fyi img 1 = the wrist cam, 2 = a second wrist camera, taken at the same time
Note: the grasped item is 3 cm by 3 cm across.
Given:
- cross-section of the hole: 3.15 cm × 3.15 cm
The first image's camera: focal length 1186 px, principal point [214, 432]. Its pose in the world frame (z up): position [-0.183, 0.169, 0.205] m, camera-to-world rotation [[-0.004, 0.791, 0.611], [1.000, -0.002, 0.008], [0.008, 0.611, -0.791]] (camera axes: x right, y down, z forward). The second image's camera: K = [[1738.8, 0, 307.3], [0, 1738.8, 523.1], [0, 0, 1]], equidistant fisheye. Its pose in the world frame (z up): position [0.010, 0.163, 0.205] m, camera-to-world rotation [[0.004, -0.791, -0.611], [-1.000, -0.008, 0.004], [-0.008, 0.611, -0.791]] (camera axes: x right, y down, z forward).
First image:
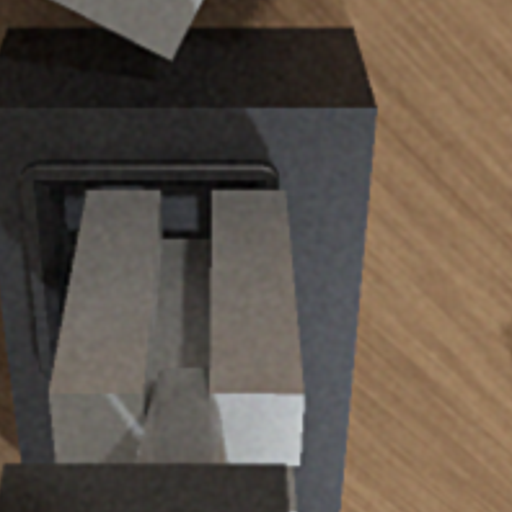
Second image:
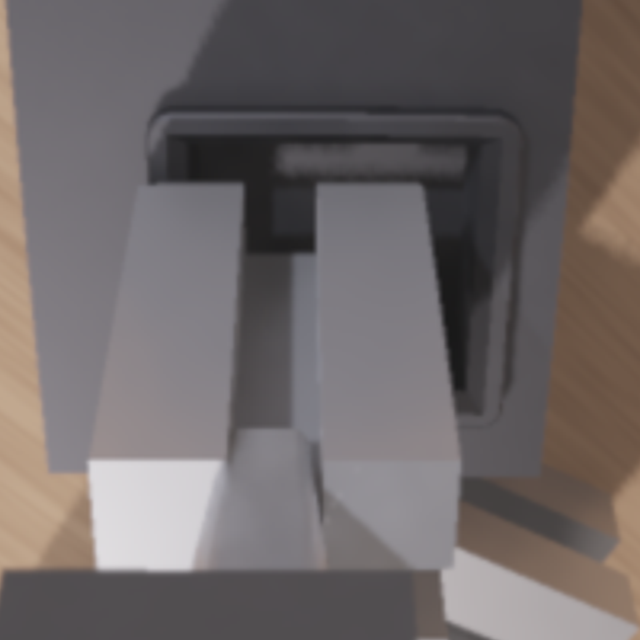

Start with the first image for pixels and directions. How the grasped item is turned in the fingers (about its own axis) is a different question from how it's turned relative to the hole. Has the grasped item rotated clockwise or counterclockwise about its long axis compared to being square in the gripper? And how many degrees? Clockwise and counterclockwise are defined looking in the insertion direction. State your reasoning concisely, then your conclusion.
Across its tip, its midline runs from [93, 275] to [281, 276]
Square in the fingers, that would run from [93, 275] to [281, 276]
So it's rolled about 0°
Final answer: 0 degrees

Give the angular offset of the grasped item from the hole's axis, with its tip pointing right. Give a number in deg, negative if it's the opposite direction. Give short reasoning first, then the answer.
Tip at [187, 275]
20 mm back along its center line: [184, 346]
If it were straight, that would be at [186, 344]
The difference has a component of 1.5 px left
At about 6.85 px/mm, that's 1.5 / 6.85 = 0.2 mm
Its back end leans asin(0.2 / 20) = 1° that way, so its tip points right
Final answer: 1

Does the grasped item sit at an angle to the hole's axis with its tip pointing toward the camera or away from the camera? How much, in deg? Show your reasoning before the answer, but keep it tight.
If it were straight, the grasped item would be seen about 30° from end-on
It's seen about 31° from end-on
Its back end leans 31 - 30 = 1° away from the camera, so its tip points toward the camera
Final answer: Toward, 1 degree

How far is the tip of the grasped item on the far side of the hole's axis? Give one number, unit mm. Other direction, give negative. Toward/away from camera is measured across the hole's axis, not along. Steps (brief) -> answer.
The first image: tip at [187, 275], hole at [152, 281]
The second image: tip at [280, 307], hole at [332, 280]
Let g be the gap along the axis, d the offset away from the first image's camera, and s the offset to the right in the first image
s ≈ 5.5 mm
In the first image it looks -1.3 mm out along the axis: 0.51 g + 0.86 d - 0.02 s = -1.3
In the second image it looks 2.9 mm out along the axis: 0.5 g - 0.87 d - 0.07 s = 2.9
Solving: g = 2.0 mm, d = -2.6 mm
Final answer: -2.6

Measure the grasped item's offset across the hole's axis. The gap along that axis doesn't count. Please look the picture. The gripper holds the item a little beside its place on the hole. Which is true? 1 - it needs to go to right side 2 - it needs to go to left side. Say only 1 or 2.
2

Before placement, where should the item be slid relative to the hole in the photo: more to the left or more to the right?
It should be slid more to the left.
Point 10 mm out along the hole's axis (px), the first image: [150, 314]
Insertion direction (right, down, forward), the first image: [-0.01, -0.61, 0.79]
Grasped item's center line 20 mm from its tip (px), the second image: [279, 405]
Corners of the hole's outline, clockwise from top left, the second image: [185, 151], [483, 153], [467, 400], [194, 398]
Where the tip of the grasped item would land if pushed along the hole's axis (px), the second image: [281, 297]
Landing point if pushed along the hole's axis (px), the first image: [187, 269]

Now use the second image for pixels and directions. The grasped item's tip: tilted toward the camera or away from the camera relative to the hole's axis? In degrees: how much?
Away, 1 degree

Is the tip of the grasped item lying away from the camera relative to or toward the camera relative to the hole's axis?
Away

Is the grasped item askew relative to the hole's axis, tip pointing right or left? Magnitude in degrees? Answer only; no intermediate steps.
Left, 1 degree

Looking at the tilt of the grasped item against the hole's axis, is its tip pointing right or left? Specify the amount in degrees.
Left, 1 degree
